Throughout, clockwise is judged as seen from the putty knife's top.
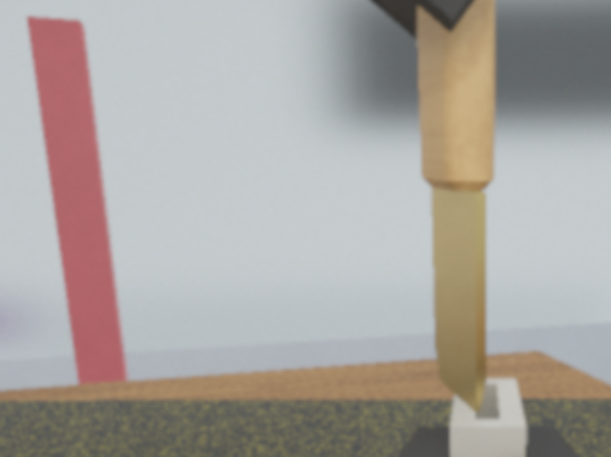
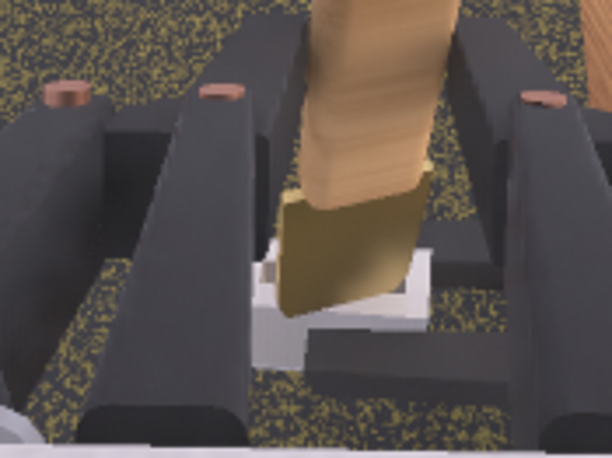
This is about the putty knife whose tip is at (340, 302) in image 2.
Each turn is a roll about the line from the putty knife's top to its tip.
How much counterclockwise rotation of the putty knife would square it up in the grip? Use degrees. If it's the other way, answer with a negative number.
-18

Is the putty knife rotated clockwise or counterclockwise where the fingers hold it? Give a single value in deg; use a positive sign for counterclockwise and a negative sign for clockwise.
18
